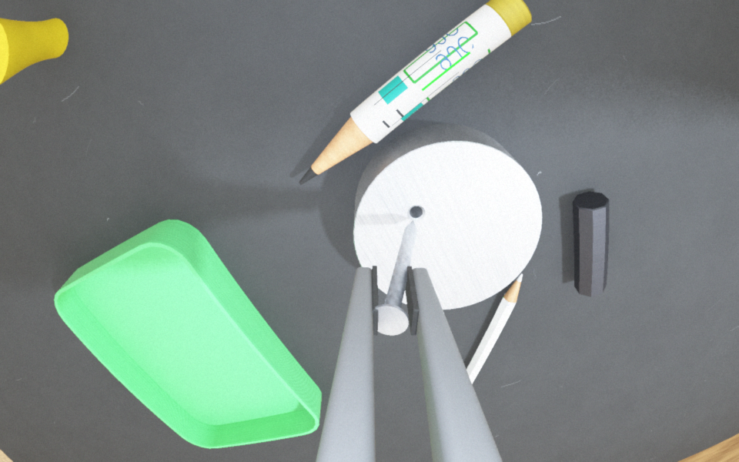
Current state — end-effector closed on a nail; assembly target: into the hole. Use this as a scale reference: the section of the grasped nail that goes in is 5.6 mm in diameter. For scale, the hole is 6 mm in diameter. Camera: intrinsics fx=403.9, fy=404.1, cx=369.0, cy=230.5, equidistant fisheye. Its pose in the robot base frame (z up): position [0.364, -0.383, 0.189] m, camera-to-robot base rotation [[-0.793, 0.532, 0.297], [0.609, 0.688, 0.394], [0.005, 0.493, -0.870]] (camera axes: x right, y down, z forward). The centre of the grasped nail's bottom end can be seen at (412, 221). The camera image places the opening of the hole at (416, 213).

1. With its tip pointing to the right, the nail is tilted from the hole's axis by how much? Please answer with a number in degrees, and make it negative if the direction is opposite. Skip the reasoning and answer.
+12

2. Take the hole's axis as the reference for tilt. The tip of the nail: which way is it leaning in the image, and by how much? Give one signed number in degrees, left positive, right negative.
-12°

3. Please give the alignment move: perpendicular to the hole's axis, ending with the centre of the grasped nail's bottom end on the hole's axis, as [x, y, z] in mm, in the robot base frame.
[-2.8, -0.9, 0.0]

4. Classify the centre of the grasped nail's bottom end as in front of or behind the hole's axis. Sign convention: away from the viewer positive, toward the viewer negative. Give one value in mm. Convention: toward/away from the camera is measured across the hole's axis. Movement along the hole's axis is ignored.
+2.0

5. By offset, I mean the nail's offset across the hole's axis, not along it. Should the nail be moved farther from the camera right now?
No

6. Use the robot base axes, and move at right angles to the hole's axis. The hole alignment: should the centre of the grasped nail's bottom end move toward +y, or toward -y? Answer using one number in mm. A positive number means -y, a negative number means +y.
+0.9

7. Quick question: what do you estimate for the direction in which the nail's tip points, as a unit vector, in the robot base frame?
[-0.17, 0.12, -0.98]

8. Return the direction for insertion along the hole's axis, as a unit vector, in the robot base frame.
[0.00, 0.00, -1.00]

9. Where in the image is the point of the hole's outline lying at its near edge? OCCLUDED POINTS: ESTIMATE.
(415, 207)

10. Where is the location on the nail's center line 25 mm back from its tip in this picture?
(405, 251)

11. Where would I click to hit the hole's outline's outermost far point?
(417, 219)

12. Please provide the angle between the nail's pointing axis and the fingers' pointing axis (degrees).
12

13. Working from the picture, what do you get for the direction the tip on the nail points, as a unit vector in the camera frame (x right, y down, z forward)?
[0.20, -0.49, 0.85]

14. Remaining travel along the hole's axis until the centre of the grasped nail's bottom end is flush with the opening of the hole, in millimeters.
3.0 mm

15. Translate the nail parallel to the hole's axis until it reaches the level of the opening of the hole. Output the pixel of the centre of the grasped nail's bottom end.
(412, 218)
